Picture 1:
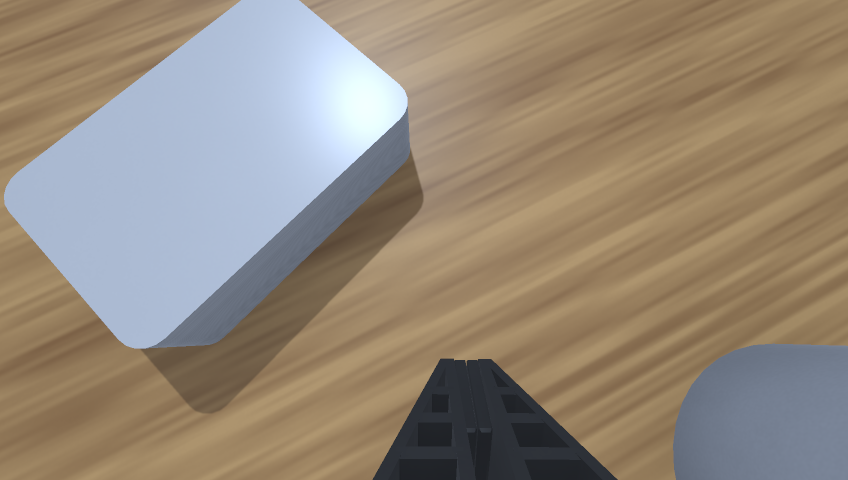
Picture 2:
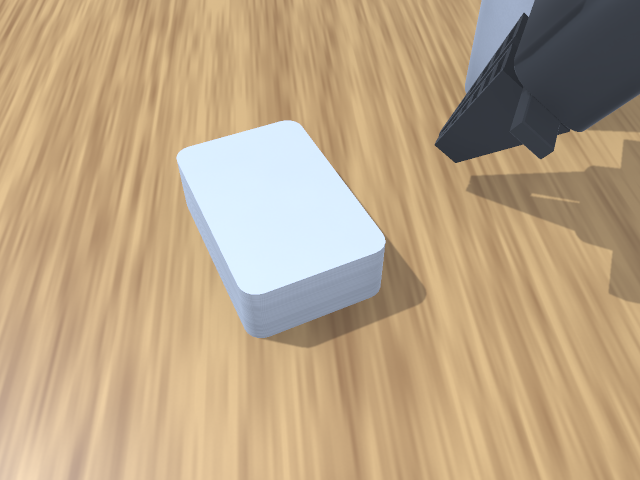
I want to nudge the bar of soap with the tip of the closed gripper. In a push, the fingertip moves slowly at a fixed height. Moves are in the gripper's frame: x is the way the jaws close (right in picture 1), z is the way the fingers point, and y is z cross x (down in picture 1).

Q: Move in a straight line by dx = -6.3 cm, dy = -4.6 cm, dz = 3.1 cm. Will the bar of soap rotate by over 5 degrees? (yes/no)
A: no

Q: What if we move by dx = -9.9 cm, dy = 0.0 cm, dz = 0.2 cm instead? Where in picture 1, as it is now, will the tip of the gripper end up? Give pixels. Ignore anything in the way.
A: (19, 372)
